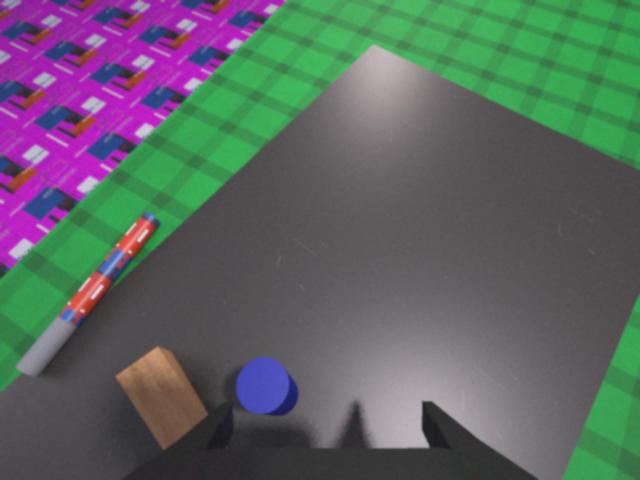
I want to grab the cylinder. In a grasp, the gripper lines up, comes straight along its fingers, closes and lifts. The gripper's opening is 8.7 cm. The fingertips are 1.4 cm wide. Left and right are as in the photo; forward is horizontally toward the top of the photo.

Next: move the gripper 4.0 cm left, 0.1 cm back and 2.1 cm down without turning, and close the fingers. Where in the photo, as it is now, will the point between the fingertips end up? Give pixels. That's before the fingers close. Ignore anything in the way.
(250, 419)

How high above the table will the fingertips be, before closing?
6.9 cm

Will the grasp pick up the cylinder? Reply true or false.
false

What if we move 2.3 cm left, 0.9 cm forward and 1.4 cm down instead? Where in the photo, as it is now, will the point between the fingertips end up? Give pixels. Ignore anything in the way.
(282, 397)

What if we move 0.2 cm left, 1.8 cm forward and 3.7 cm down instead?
(323, 382)

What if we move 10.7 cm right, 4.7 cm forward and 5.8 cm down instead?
(489, 338)

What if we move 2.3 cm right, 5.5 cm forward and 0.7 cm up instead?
(371, 294)
